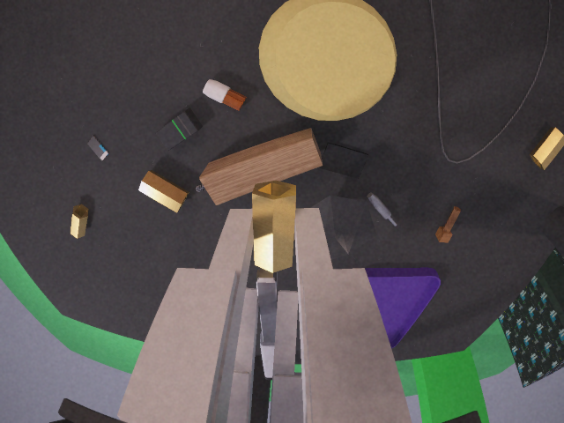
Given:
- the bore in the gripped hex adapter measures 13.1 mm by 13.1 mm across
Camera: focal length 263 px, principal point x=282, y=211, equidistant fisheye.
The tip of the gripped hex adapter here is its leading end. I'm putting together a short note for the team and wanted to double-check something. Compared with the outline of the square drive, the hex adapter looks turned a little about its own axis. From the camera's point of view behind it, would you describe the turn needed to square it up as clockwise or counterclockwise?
Counterclockwise
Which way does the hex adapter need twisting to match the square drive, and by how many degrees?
Counterclockwise, 32°
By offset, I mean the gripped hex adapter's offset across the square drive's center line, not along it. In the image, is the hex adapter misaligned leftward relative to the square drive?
No
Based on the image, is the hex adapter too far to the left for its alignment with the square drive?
No
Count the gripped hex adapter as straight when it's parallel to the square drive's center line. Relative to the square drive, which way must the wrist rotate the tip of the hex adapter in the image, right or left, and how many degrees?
Right, 2 degrees
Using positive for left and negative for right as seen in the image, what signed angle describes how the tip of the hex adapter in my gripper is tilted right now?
2°
